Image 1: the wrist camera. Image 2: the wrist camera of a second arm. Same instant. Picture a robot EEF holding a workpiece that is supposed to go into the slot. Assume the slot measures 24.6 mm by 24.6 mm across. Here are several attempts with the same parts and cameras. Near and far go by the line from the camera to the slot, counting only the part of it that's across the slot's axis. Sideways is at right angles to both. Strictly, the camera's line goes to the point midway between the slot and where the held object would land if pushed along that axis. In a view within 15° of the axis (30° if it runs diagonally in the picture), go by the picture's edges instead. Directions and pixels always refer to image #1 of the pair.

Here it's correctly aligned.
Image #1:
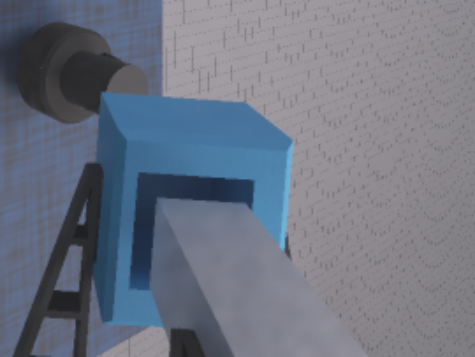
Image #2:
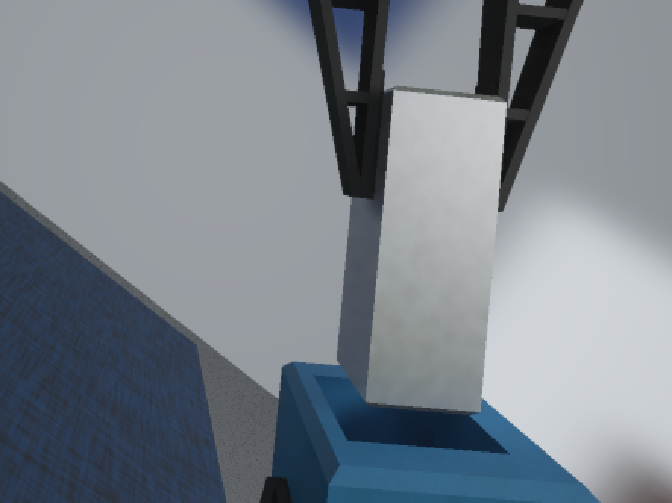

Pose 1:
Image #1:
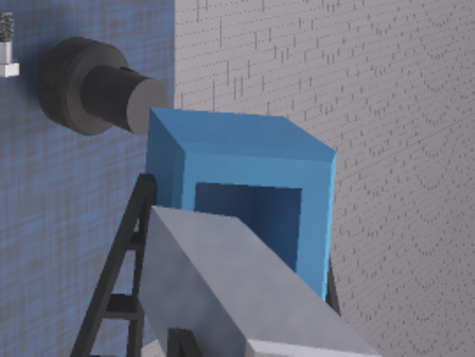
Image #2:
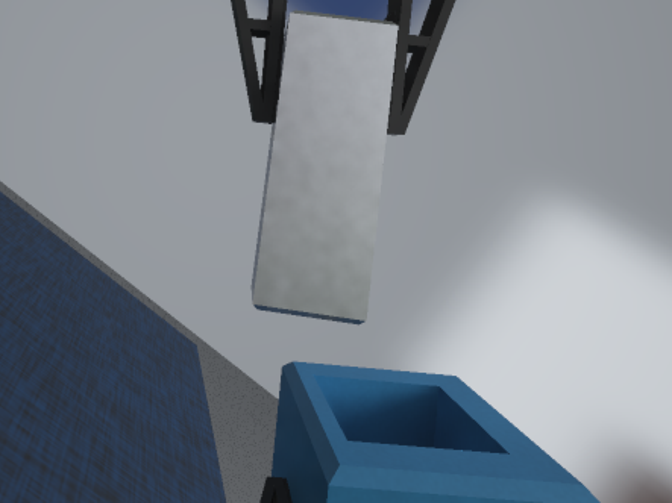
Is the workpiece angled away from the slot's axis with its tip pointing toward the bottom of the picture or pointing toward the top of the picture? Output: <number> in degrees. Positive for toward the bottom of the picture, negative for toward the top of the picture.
3.6

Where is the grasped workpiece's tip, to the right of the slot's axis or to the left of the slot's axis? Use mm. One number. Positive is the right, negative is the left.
-17.4

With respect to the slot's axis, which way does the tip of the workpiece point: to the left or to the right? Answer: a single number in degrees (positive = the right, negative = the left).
-2.4

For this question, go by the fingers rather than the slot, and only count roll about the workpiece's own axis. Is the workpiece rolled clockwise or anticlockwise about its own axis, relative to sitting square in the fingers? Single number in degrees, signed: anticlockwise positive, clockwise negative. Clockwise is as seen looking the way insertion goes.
-5.0
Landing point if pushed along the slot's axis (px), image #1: (169, 222)
